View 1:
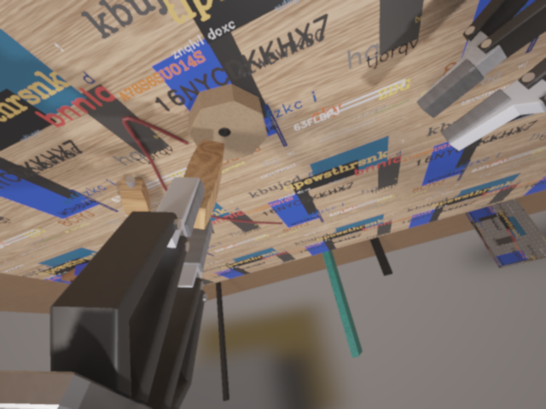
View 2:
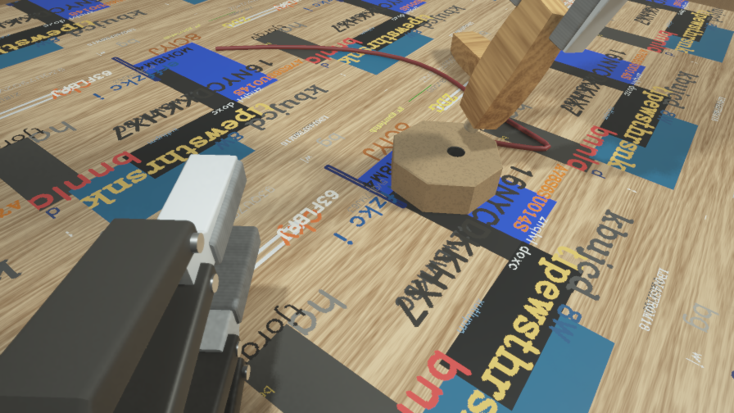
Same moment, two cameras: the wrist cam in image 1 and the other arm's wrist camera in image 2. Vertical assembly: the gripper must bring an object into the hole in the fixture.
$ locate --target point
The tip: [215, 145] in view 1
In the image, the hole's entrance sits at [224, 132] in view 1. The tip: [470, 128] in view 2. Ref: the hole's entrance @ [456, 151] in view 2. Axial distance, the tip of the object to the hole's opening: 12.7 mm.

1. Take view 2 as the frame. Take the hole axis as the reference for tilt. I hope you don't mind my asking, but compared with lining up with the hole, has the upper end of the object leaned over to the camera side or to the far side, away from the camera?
Camera side
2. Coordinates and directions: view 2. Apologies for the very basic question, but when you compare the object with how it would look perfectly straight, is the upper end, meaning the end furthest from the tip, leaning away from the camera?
No
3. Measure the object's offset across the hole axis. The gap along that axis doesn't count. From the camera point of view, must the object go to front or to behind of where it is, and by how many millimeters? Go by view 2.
To front, 6.9 mm
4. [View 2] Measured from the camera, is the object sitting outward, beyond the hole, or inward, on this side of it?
Outward
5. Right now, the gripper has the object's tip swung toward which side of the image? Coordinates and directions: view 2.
Left
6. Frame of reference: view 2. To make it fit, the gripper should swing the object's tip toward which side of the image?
Right
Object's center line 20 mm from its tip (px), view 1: [210, 160]
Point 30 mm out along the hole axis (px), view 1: [227, 160]
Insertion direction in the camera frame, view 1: [-0.17, -0.85, 0.49]
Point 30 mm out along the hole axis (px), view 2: [465, 105]
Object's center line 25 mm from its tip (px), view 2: [493, 93]
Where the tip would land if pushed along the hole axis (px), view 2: [466, 146]
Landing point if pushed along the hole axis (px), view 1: [214, 134]
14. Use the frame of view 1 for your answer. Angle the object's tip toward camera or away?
toward
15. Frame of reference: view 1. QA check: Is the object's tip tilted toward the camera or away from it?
The tip is tilted 14° away from the camera.
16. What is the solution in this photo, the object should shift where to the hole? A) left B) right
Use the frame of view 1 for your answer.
B
